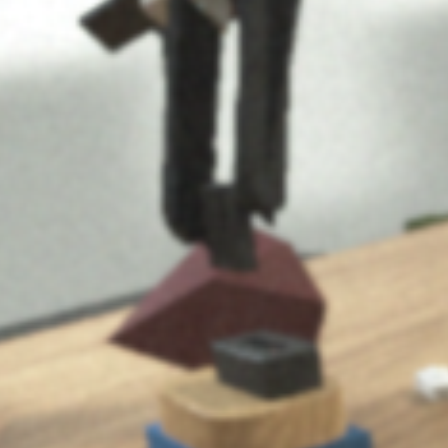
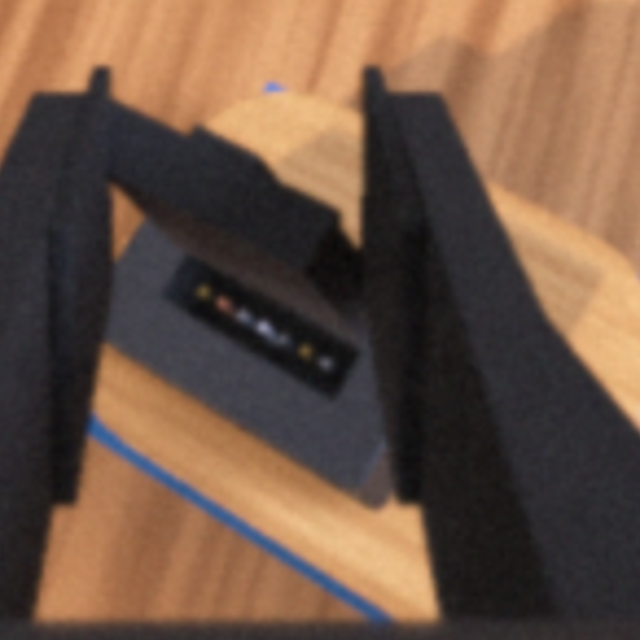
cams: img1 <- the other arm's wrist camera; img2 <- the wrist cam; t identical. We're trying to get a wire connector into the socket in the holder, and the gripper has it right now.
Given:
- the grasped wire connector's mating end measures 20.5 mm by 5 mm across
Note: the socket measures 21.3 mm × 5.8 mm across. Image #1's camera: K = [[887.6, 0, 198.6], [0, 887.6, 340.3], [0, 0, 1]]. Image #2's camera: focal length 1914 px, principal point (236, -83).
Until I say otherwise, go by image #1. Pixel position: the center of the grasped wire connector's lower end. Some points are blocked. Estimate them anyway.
(233, 269)

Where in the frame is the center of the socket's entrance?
(263, 344)

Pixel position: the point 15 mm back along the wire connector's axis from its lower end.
(227, 218)

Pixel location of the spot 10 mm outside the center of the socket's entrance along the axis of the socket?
(258, 311)

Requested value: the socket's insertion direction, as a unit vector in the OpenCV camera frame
[0.14, 0.97, 0.21]

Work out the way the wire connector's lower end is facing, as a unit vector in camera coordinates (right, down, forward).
[0.12, 0.96, 0.24]

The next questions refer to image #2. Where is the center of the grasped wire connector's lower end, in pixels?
(283, 271)

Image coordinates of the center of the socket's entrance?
(259, 323)

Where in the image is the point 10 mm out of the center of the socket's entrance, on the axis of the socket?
(234, 297)

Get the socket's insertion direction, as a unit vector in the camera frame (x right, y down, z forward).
[0.25, 0.43, 0.87]

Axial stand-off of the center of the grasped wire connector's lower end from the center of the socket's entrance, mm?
22.6 mm

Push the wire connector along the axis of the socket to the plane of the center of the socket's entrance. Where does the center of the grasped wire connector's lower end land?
(334, 334)

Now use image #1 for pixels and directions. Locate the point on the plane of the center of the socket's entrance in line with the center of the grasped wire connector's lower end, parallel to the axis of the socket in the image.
(243, 342)

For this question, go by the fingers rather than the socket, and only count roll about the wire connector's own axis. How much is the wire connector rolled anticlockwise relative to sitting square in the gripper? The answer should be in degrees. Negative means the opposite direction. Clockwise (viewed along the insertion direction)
-31.4

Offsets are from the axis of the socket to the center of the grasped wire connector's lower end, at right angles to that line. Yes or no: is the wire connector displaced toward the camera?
No

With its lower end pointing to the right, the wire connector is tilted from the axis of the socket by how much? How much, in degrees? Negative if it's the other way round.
-1.1

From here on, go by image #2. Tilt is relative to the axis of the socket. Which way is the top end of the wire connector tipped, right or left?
It's tipped left.

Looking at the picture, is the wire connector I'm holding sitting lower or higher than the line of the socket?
lower

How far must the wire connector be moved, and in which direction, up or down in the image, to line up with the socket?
1.6 mm up
